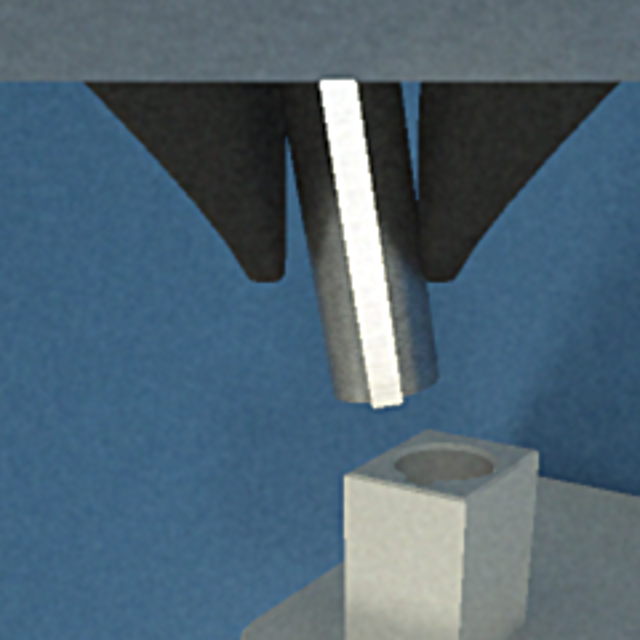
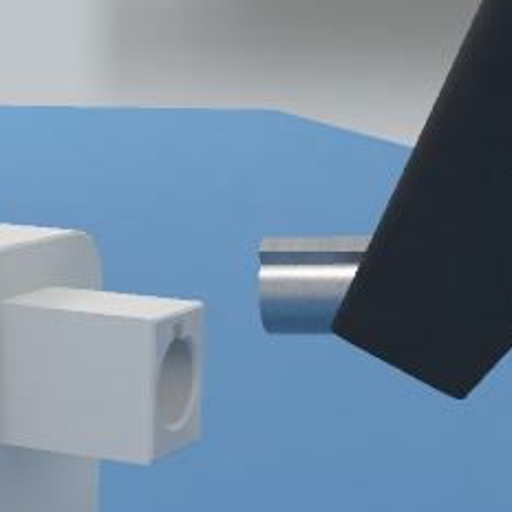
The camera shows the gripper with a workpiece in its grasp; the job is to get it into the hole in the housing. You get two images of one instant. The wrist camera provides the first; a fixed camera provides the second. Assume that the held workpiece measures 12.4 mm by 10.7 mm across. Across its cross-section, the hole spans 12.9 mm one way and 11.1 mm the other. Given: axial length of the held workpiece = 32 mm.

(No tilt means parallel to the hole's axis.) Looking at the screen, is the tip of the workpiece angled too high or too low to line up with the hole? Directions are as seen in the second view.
Too low

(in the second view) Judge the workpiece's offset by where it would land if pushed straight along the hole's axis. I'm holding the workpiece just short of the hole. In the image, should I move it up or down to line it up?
down

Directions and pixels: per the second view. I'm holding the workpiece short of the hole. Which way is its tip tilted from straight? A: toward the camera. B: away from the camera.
A

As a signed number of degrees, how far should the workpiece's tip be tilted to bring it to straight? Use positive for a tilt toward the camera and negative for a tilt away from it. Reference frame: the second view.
-8°

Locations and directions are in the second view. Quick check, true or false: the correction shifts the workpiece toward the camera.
False
